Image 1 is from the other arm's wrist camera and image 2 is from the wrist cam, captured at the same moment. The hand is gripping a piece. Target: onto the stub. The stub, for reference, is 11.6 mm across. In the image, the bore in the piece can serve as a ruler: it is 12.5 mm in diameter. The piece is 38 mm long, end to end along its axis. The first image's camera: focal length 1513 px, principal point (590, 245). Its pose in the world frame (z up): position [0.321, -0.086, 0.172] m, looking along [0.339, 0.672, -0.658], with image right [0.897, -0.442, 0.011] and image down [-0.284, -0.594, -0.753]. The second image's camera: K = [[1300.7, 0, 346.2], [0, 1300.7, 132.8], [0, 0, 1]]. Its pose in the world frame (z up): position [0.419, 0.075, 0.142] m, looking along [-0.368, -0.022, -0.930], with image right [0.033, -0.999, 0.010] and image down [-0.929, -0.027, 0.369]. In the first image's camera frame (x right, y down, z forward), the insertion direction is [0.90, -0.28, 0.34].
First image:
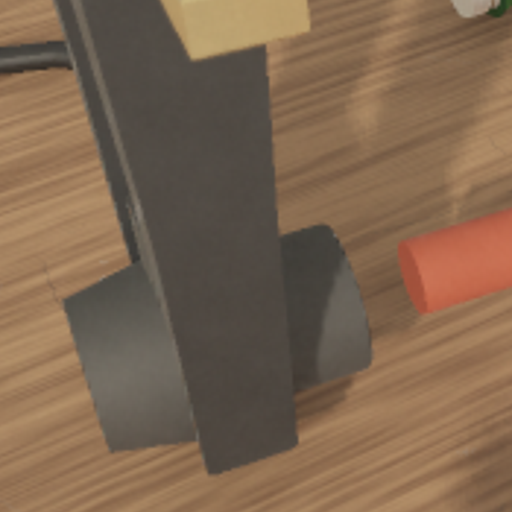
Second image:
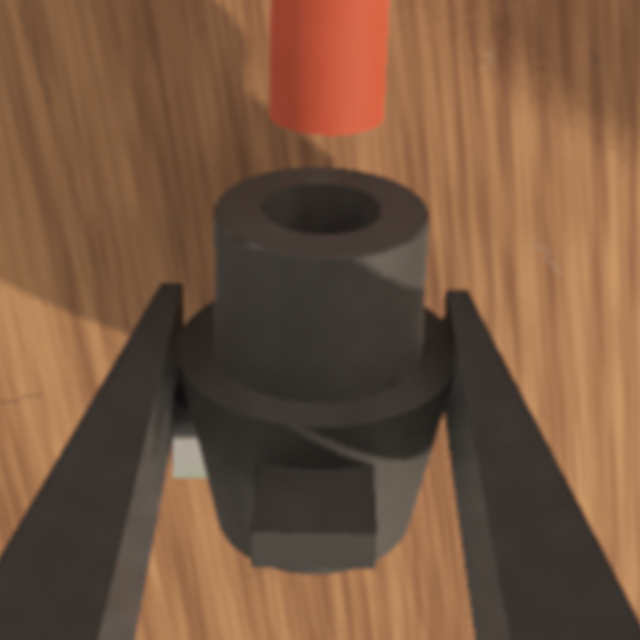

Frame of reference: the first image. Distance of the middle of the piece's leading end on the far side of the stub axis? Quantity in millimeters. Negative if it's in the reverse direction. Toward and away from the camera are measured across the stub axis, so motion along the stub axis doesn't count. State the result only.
-0.2
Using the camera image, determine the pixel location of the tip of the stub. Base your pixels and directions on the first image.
(412, 278)
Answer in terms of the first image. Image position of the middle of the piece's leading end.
(346, 295)
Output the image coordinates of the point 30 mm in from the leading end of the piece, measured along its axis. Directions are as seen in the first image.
(142, 359)
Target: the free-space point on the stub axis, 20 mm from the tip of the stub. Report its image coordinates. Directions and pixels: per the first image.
(282, 318)
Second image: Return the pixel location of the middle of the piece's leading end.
(322, 208)
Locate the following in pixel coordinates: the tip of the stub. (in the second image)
(326, 114)
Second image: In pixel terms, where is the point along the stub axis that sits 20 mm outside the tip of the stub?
(321, 289)
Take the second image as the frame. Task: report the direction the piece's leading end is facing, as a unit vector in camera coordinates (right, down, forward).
[0.03, -0.93, -0.37]
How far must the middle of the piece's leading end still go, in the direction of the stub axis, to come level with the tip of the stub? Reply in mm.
10.2 mm
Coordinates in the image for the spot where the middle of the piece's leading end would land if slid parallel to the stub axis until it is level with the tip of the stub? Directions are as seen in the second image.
(324, 115)
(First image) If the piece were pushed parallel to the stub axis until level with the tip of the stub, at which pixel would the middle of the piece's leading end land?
(411, 275)
